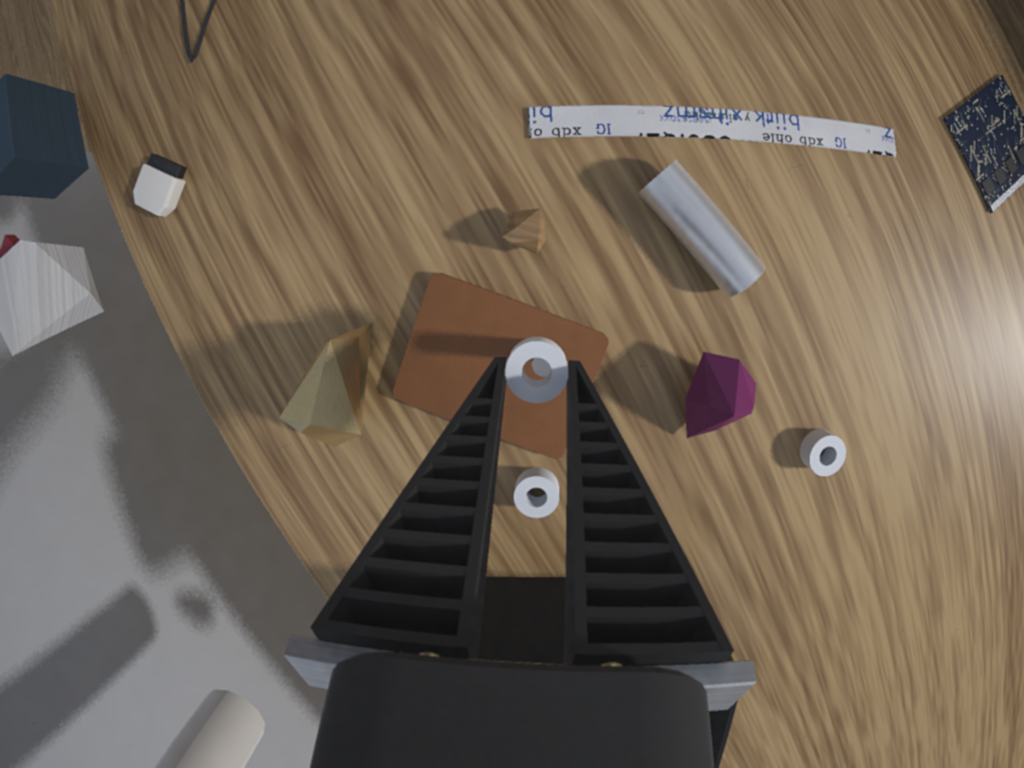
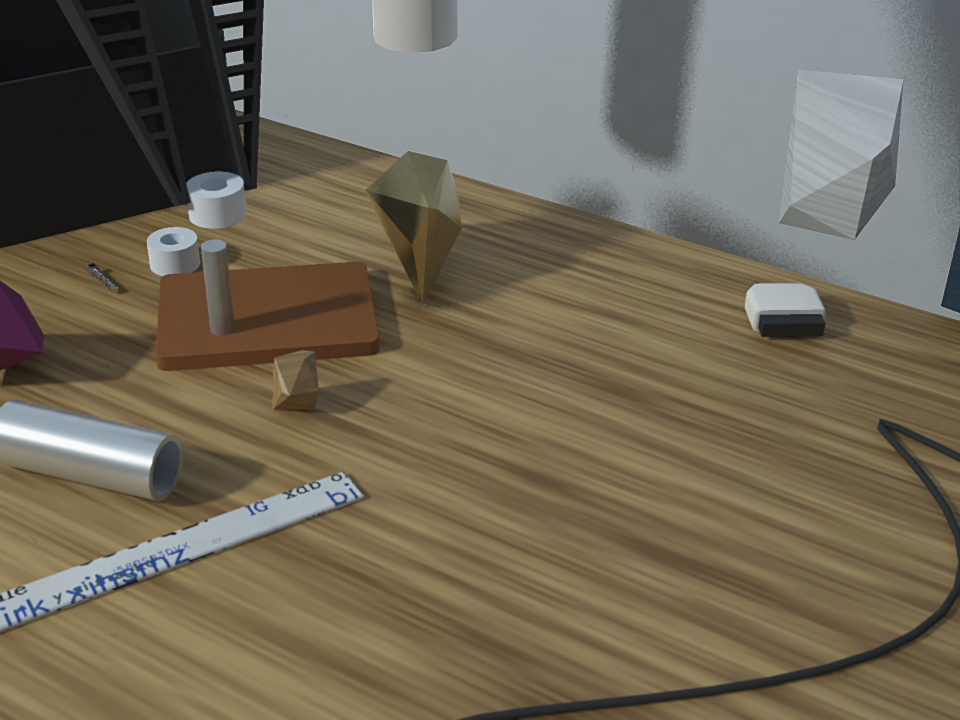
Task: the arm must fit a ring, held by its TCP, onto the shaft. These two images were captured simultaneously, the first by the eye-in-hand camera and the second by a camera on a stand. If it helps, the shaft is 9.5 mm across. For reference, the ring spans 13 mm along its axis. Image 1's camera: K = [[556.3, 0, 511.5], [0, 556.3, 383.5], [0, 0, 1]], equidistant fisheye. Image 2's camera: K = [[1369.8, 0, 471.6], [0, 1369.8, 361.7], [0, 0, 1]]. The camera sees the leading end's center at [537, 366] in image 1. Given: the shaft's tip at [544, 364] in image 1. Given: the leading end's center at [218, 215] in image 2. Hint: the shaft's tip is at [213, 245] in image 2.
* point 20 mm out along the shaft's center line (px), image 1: [543, 373]
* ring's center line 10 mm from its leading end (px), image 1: [536, 370]
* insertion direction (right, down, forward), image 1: [0.07, -0.20, 0.98]
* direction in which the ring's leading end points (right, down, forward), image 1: [0.05, -0.20, 0.98]
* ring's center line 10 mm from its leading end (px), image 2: [215, 191]
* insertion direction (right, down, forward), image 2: [-0.01, 0.83, 0.56]
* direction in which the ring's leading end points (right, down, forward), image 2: [0.00, 0.82, 0.57]
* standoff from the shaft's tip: 13.1 mm
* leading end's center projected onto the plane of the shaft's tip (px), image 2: [221, 245]
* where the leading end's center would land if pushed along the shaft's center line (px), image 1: [537, 360]
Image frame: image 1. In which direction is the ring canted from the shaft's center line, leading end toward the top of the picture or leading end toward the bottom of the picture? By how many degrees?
0 deg
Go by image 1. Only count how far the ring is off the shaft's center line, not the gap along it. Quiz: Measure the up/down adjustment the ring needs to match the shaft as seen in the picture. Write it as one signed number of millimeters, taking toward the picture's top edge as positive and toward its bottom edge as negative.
-1.5 mm
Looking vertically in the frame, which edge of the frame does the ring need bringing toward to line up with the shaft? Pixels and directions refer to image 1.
The bottom edge
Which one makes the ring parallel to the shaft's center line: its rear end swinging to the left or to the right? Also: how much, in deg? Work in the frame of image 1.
left, 1 deg
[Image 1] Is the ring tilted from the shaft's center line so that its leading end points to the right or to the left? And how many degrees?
left, 1 deg
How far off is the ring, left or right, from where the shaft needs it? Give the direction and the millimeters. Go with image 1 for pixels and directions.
2.5 mm left
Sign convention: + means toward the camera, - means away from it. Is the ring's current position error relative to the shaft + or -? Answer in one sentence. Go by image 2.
The error is +.
